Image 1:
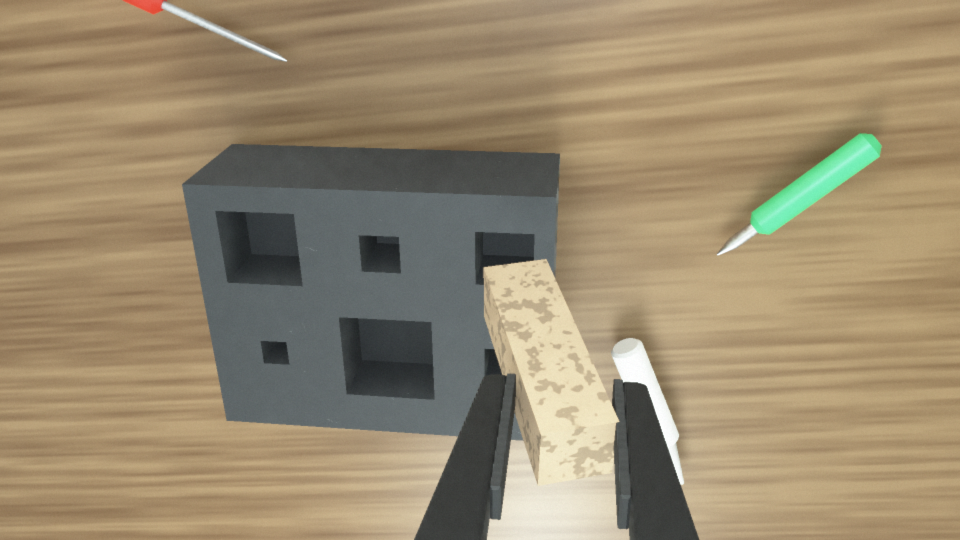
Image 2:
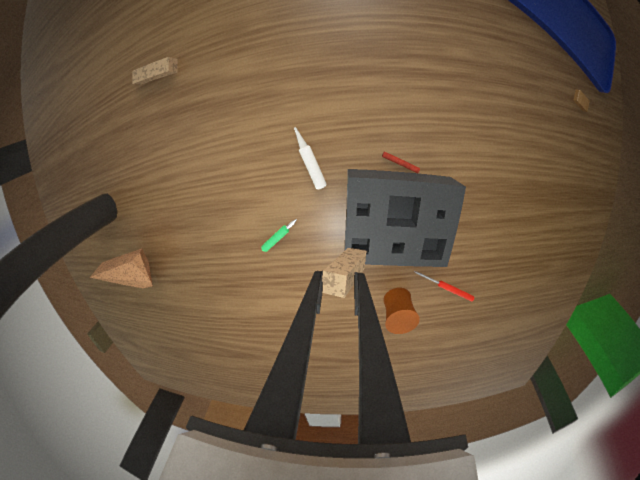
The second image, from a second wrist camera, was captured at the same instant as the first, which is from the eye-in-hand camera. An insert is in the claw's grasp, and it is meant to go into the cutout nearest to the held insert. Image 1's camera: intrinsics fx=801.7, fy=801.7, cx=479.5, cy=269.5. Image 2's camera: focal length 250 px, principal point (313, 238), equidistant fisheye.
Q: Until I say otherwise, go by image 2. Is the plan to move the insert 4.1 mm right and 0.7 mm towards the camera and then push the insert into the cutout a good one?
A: Not yet. Swing the insert's back end 16.2° right and 14.0° away from the camera, pivoting on its tip. Then make that move, and slide it straight in.
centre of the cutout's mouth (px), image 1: (504, 259)
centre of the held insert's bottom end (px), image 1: (514, 288)
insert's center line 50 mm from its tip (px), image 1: (577, 454)
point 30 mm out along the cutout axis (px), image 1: (492, 319)
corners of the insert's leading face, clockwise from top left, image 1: (483, 267), (546, 259), (543, 307), (483, 316)
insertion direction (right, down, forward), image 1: [0.12, -0.45, 0.88]
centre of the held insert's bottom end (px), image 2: (356, 258)
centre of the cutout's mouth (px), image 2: (360, 246)
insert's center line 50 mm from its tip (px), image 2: (333, 284)
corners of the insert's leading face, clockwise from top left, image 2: (347, 247), (366, 250), (364, 268), (346, 265)
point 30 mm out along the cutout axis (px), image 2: (362, 266)
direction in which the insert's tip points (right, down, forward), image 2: [0.42, -0.24, 0.88]
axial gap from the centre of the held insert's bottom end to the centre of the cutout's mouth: 17.2 mm
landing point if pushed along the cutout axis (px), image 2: (355, 247)
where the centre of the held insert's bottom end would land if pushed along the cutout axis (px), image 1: (519, 256)
